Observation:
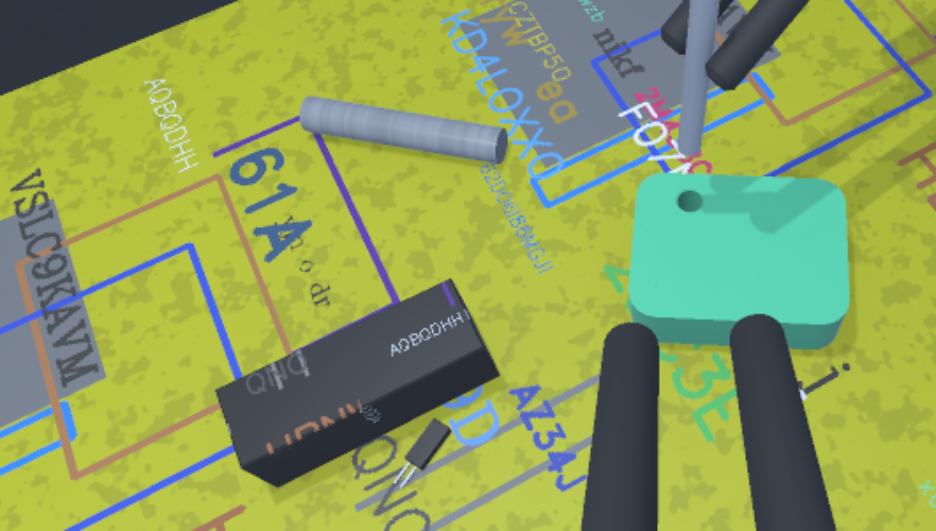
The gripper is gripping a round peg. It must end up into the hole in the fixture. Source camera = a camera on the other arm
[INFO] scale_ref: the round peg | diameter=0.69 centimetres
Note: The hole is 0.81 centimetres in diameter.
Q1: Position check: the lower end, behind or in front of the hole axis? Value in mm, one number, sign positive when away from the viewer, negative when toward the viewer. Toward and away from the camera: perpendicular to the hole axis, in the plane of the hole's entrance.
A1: 0.3
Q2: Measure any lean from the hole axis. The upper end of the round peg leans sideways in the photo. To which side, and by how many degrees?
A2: Right, 3°
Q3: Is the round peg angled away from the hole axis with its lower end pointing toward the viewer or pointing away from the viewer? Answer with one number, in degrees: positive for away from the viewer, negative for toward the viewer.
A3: -4
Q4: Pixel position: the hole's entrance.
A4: (690, 200)
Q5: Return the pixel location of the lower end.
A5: (688, 148)
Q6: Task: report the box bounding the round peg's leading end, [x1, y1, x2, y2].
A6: [679, 140, 698, 155]
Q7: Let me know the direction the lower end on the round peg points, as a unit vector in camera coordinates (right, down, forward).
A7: [-0.04, 0.49, 0.87]
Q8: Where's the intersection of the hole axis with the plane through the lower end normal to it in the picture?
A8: (691, 149)
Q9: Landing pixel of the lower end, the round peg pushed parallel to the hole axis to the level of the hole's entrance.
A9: (688, 199)
